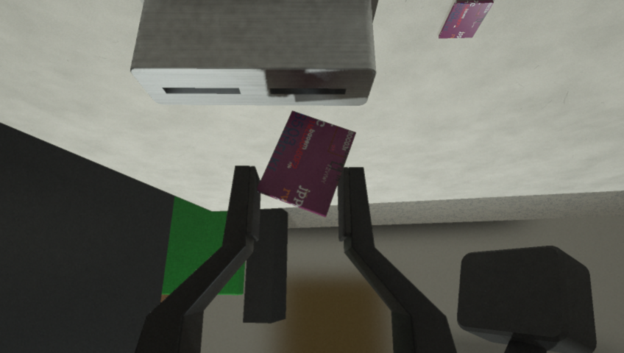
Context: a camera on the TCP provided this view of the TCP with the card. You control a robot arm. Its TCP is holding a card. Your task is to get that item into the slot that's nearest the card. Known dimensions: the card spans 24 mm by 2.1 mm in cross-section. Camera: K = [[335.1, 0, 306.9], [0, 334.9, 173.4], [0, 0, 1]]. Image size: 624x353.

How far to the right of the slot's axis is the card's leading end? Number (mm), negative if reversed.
5

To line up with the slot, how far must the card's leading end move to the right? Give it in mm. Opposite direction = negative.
-5

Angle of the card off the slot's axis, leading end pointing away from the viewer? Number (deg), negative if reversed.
3.8

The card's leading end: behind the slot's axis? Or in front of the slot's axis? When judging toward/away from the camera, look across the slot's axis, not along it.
Behind

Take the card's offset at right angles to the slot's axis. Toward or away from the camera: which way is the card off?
Away from the camera

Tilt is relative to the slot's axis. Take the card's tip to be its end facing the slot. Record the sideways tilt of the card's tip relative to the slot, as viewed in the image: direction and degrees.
Right, 20.1°

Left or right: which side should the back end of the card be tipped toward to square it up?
Right

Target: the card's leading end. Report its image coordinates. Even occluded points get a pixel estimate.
(323, 122)

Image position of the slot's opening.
(307, 91)

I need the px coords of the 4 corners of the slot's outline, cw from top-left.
(269, 88), (346, 88), (345, 94), (270, 94)

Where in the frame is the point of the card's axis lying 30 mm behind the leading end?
(293, 198)

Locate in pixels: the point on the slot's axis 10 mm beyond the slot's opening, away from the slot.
(307, 117)

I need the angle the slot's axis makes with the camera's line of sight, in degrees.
57.7°

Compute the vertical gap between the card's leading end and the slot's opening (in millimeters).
8 mm

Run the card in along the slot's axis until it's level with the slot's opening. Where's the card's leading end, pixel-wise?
(323, 103)

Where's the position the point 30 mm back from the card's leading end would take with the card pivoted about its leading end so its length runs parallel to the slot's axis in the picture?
(324, 205)
